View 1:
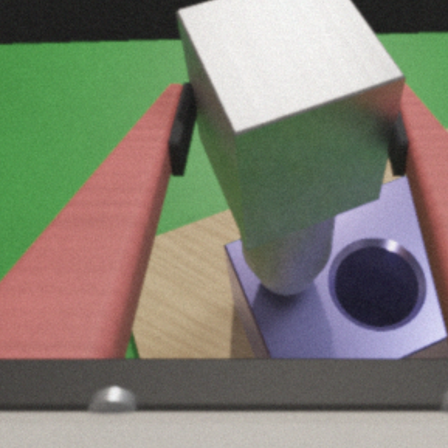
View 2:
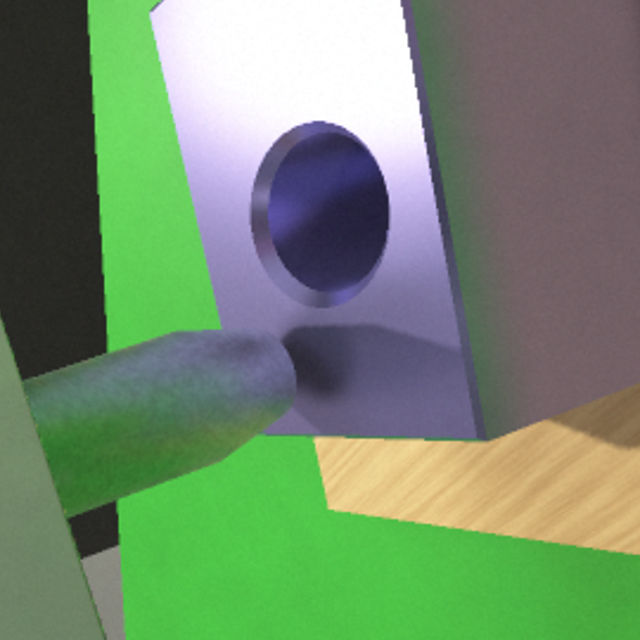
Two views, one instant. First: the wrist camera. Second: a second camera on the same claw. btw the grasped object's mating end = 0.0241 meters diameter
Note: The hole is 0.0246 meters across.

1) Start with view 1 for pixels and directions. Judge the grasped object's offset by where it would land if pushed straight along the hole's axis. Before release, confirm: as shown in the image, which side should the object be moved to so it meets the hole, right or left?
Right

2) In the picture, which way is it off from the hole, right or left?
left

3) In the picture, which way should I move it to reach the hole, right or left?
right
